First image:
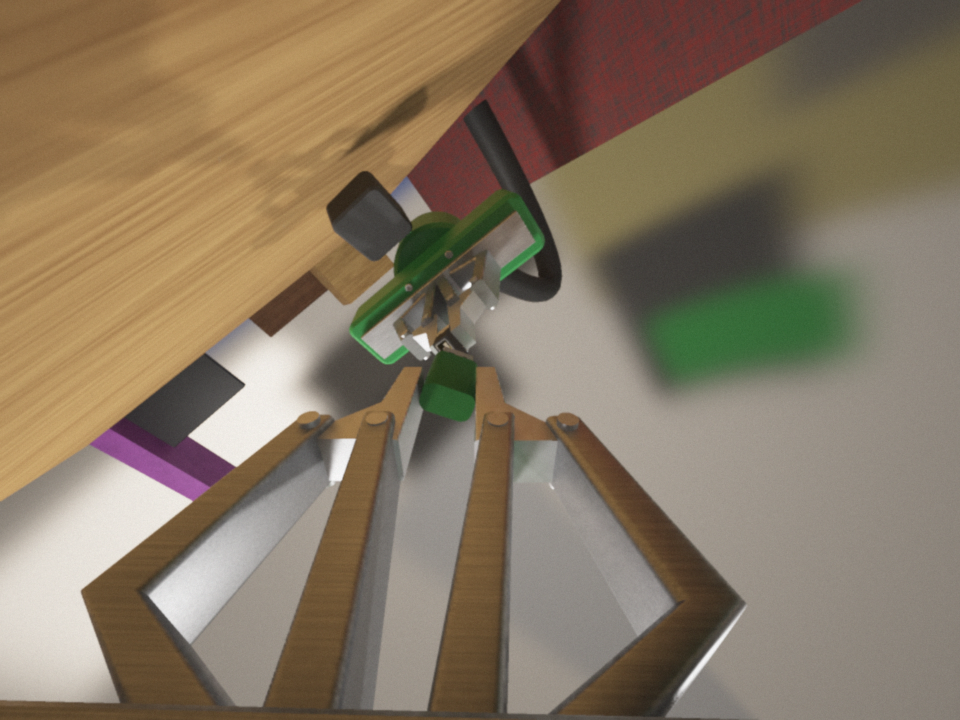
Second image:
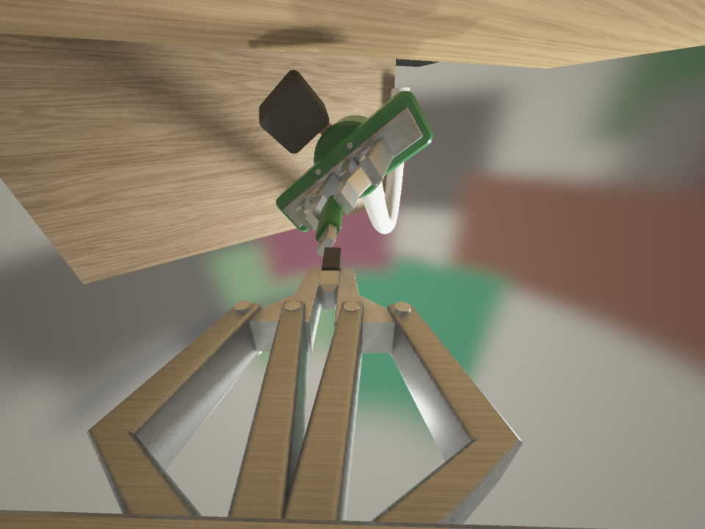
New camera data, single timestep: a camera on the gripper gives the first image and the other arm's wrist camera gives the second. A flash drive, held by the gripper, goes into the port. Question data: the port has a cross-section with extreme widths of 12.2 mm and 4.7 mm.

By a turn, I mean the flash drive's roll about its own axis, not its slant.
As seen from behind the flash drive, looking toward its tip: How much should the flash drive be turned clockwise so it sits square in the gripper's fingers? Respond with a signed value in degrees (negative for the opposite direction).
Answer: -20

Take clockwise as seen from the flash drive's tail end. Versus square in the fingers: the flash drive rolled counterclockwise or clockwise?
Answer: clockwise

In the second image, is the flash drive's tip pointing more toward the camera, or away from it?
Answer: toward
